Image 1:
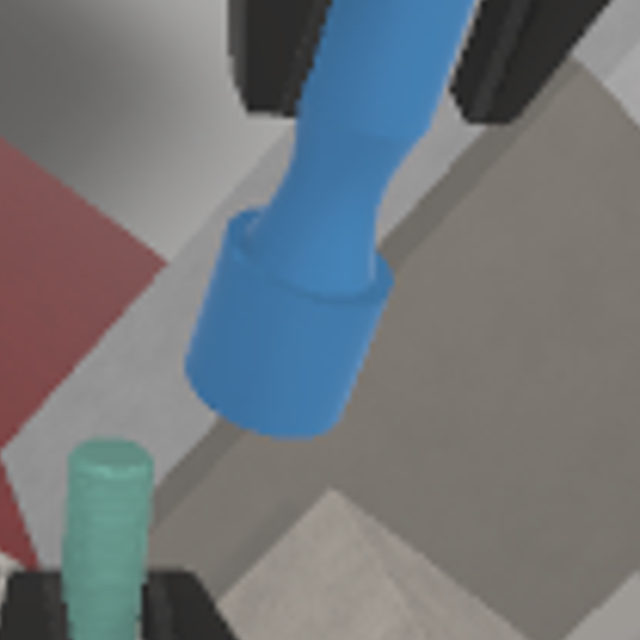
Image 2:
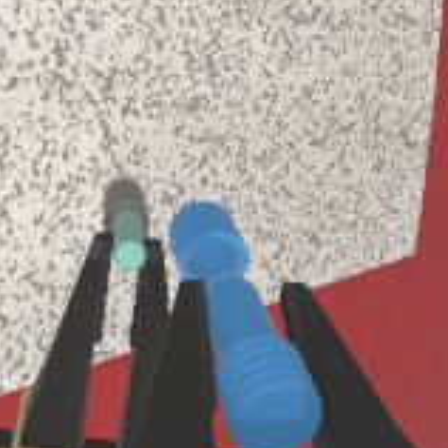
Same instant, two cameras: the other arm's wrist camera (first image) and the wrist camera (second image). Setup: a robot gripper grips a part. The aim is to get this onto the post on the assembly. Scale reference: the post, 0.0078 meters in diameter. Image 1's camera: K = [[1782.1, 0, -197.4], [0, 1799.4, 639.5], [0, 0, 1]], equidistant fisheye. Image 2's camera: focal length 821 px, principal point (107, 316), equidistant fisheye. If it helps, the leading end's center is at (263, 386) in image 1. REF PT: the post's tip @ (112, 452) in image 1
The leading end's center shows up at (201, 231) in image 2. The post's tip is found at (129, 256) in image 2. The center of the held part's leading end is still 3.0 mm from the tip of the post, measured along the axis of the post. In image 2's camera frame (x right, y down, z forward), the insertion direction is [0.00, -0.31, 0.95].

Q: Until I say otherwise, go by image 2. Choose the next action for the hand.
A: Tilt the part's rear end 6 degrees to the left and 16 degrees toward the top of the picture, pivoting on its leading end. Move the part 17 mm to the left and 7 mm toward the bottom of the picture. Then push it straight on.
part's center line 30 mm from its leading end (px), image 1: (360, 110)
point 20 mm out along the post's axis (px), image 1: (129, 237)
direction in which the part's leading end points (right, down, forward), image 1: [-0.13, 0.69, 0.71]
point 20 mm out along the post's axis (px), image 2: (132, 279)
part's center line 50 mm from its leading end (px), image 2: (253, 360)
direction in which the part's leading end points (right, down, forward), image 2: [-0.10, -0.56, 0.83]
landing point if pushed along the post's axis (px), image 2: (199, 228)
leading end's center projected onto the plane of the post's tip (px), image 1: (259, 416)
